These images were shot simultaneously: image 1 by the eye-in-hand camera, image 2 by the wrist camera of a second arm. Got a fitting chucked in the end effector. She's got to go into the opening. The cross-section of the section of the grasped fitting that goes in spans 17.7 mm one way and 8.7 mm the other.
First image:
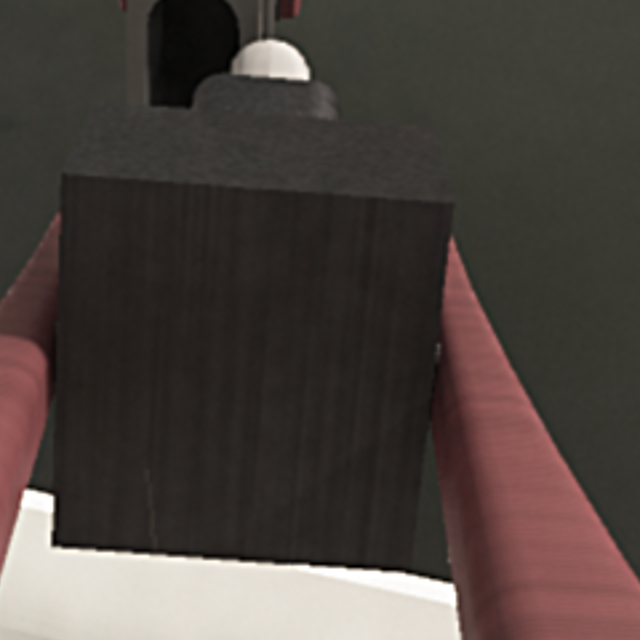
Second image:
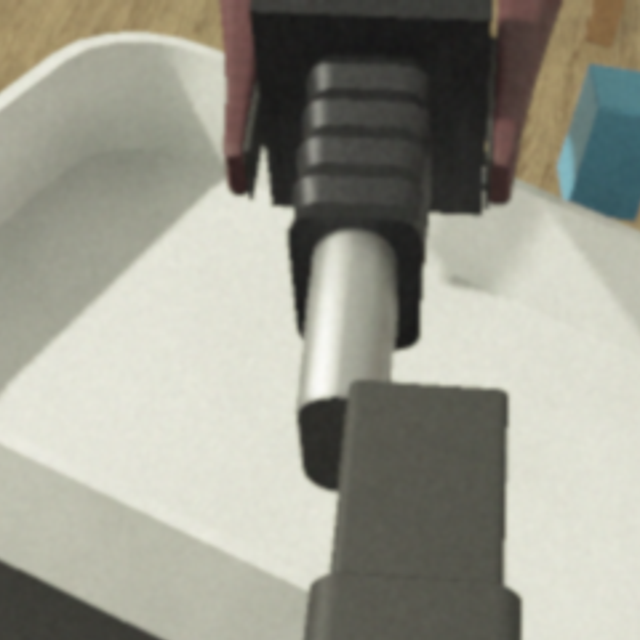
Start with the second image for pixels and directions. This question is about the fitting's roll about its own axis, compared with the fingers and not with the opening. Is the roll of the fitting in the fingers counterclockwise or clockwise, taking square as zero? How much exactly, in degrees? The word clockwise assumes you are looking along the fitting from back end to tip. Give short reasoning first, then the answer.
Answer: Across its tip, its midline runs from (299, 445) to (380, 449)
Square in the fingers, that would run from (299, 445) to (380, 449)
So it's rolled about 0°
=> 0 deg
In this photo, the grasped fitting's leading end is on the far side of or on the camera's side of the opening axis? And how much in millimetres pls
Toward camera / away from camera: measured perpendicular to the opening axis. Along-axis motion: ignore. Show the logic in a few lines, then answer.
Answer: The second image: tip at (340, 447), opening at (424, 467)
The first image: tip at (266, 115), opening at (192, 69)
Let g be the gap along the axis, d the offset away from the second image's camera, and s the offset to the right in the second image
s ≈ -8.5 mm
In the second image it looks 1.5 mm out along the axis: 0.76 g - 0.65 d - 0.02 s = 1.5
In the first image it looks 3.4 mm out along the axis: 0.36 g + 0.91 d + 0.2 s = 3.4
Solving: g = 4.9 mm, d = 3.7 mm
=> 3.7 mm to the far side
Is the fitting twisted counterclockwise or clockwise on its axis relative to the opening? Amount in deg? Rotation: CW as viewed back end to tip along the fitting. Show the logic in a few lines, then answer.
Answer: Across its tip, its midline runs from (299, 445) to (380, 449)
Matched to the opening, that would run from (299, 444) to (380, 450)
So it's rolled about 2° clockwise
=> 2 deg clockwise
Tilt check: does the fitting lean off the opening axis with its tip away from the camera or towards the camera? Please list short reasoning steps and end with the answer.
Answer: Tip at (340, 447)
50 mm back along its center line: (375, 103)
If it were straight, that would be at (374, 134)
The difference has a component of 32.3 px towards the camera
At about 7.03 px/mm, that's 32.3 / 7.03 = 4.6 mm
Its back end leans asin(4.6 / 50) = 5° that way, so its tip points away from the camera
=> away
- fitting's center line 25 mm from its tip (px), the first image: (259, 193)
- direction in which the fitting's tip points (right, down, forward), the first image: [0.02, -0.33, 0.95]
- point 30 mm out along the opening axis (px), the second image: (437, 258)
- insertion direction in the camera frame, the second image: [-0.06, 0.82, -0.57]
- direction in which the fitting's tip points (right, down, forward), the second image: [-0.06, 0.87, -0.49]
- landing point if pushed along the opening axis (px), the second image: (336, 483)
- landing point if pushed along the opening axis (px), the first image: (267, 99)
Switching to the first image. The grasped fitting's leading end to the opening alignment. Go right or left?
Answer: left
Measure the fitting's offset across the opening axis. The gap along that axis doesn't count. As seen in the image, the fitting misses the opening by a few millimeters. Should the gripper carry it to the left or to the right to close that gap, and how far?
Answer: To the left, 8.9 mm
